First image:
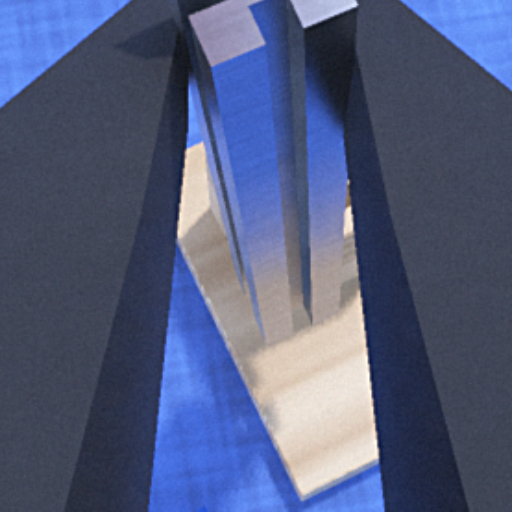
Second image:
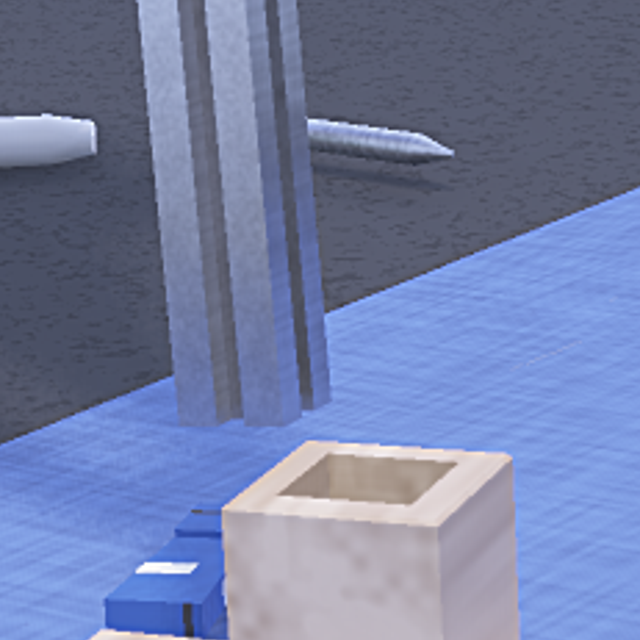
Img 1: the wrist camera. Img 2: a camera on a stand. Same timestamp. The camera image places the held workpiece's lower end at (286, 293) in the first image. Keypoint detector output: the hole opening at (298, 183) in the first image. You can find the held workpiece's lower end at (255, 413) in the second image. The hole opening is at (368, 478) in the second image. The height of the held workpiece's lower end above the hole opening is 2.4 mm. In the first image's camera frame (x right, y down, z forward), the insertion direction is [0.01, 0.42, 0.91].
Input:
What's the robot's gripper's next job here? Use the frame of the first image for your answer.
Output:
Tilt the held workpiece's top 5° away from the viewer, pivoting on its leading end. Twist it 3° anticlockwise, as seen from its top. Move the held workpiece 0.8 mm to the right and 15.8 mm away from the viewer. Then push it straight in.

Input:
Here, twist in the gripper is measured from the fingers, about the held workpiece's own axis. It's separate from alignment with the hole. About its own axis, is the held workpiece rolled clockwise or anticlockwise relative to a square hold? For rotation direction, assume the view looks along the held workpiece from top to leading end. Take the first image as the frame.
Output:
Anticlockwise
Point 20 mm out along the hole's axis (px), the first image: (301, 127)
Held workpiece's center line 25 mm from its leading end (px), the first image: (282, 250)
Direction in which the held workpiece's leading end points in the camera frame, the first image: [0.05, 0.33, 0.94]
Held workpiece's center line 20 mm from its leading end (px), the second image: (234, 187)
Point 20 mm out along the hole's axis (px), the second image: (356, 246)
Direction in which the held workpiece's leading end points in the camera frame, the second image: [0.11, 0.97, 0.20]
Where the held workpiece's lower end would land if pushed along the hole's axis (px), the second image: (257, 439)
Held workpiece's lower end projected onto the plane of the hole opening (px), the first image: (286, 298)
